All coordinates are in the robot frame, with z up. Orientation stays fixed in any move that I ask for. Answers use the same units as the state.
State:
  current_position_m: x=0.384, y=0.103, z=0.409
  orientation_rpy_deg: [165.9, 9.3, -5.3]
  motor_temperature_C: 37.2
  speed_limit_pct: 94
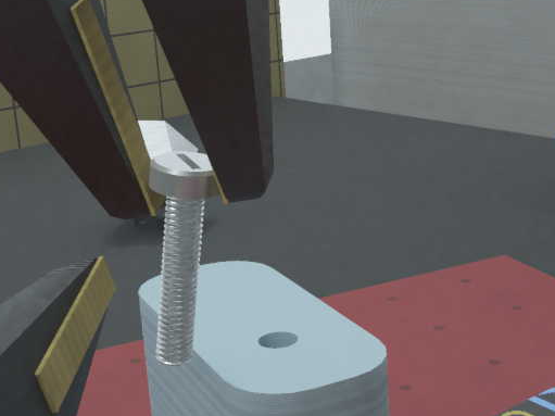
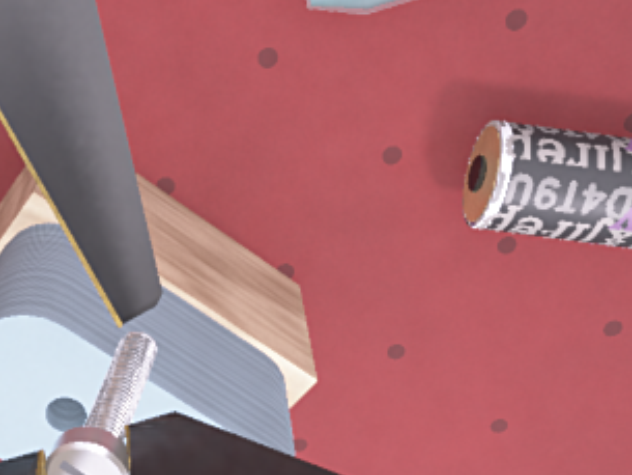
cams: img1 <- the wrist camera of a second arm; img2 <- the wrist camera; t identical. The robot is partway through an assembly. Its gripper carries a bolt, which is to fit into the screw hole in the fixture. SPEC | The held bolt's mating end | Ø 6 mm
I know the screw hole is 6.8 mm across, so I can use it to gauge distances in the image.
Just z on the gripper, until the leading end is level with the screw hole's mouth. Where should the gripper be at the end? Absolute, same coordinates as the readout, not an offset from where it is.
x=0.384, y=0.103, z=0.408

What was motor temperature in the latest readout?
37.2 C
